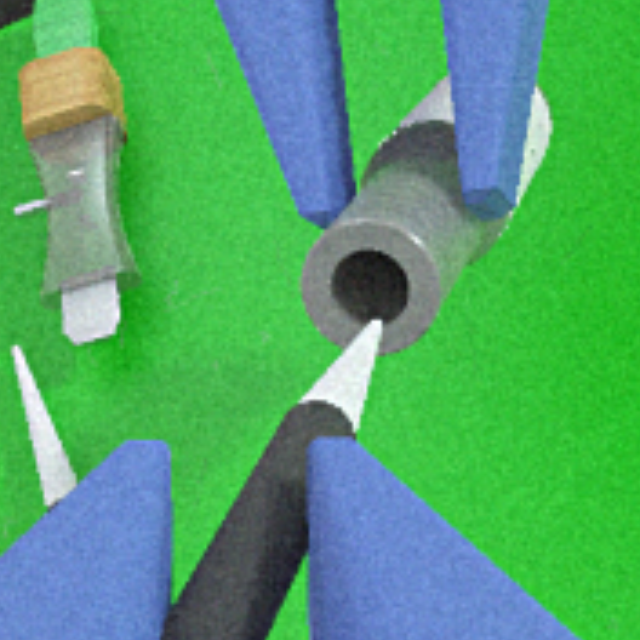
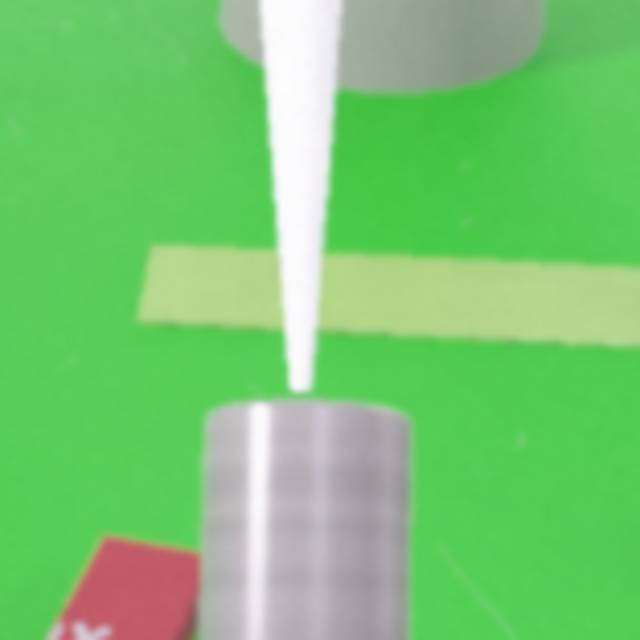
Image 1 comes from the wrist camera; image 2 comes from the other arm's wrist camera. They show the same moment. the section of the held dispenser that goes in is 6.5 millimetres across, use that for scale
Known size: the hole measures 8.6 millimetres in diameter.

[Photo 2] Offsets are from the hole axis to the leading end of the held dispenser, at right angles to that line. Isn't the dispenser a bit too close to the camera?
No
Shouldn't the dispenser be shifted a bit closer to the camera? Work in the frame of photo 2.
Yes
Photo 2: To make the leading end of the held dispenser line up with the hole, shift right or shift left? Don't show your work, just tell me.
right
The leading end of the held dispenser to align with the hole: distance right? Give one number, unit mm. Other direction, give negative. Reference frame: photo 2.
0.6
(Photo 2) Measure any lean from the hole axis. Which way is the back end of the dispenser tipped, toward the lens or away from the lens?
Away from the lens
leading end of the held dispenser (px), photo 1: [376, 325]
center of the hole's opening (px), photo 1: [369, 288]
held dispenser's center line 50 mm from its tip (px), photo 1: [283, 501]
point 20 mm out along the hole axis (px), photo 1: [332, 340]
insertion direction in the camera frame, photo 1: [0.23, -0.21, 0.95]
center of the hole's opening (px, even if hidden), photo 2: [308, 417]
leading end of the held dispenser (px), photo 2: [301, 391]
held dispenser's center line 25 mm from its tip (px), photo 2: [301, 74]
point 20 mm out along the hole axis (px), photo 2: [314, 154]
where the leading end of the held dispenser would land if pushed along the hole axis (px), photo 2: [300, 424]
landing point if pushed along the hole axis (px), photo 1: [380, 318]
